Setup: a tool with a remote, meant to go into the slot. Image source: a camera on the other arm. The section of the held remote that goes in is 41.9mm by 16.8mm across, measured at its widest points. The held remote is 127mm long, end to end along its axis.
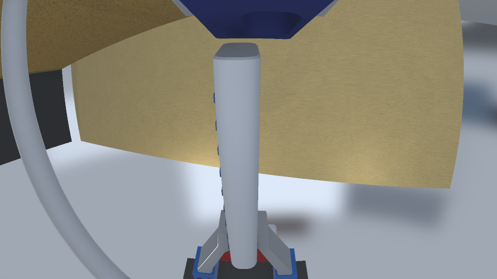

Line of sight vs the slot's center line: 78°
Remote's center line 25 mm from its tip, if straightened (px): [238, 109]
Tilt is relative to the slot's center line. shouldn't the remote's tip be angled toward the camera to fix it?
no
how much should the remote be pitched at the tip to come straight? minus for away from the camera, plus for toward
-15°
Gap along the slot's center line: 8.7 mm
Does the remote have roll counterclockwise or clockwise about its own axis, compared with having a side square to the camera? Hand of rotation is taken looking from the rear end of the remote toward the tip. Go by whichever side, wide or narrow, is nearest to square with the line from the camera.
Counterclockwise
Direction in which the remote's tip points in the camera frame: [0.01, -0.89, -0.46]
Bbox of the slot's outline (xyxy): [241, 11, 301, 35]
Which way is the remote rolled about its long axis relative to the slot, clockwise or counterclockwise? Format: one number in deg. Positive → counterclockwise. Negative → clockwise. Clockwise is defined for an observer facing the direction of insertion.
-1
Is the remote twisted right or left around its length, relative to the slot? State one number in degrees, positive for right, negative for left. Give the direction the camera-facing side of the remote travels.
1
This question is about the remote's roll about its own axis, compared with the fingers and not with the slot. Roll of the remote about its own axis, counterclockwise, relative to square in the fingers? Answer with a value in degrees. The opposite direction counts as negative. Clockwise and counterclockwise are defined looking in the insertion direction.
-2
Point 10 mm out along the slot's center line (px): [268, 50]
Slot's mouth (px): [268, 26]
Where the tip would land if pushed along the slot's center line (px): [238, 27]
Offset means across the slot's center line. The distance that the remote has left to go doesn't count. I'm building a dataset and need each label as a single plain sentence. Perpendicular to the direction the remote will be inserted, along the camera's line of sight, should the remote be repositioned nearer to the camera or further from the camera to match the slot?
It should be repositioned nearer to the camera.
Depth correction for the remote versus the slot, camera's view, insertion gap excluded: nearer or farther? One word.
nearer
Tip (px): [238, 48]
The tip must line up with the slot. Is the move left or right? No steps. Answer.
Right
